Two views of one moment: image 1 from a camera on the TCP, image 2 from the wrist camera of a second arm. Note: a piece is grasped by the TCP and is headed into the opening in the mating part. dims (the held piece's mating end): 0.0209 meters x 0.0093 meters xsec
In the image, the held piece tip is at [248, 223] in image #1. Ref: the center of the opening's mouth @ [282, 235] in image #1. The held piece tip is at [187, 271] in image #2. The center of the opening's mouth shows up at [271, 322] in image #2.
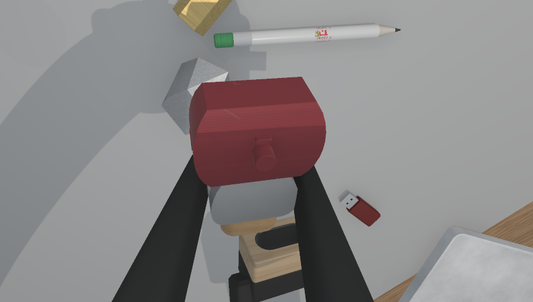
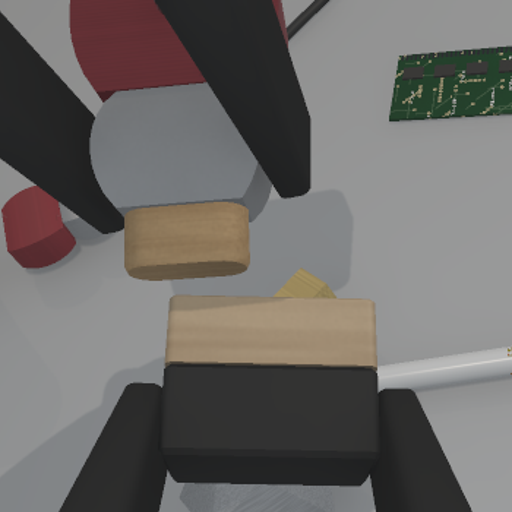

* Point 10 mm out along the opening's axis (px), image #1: [284, 216]
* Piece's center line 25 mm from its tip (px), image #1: [251, 178]
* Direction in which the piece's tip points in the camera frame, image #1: [-0.06, 0.73, 0.68]
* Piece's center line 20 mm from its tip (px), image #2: [185, 157]
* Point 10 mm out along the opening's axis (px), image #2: [273, 266]
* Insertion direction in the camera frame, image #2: [-0.02, 0.93, -0.38]
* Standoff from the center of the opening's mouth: 9.6 mm
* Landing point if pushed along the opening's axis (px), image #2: [183, 324]
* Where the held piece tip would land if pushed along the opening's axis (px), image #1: [247, 241]
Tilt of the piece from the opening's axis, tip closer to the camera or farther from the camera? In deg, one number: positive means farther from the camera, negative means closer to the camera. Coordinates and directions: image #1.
12
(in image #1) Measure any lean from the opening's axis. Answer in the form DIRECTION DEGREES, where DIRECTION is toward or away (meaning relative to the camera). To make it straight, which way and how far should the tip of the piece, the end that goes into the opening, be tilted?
toward 12
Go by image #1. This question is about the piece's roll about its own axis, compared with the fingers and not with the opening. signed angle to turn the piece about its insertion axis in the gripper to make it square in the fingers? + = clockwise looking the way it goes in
+14°
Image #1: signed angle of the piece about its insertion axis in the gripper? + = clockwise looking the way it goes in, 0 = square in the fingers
-14°
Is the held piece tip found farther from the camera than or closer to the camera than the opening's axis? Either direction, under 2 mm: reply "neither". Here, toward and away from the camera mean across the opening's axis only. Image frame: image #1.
Closer
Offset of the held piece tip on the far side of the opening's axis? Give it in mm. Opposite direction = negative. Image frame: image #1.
-4.8
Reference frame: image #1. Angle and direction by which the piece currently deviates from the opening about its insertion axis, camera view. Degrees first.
8° clockwise
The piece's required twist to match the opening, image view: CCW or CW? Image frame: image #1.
CCW
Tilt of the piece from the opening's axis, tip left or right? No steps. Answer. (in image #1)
Left
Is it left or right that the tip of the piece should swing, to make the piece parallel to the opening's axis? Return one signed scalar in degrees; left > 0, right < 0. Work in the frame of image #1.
-2
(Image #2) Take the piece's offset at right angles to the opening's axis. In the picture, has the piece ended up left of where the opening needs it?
Yes
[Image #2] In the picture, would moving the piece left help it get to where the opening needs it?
No
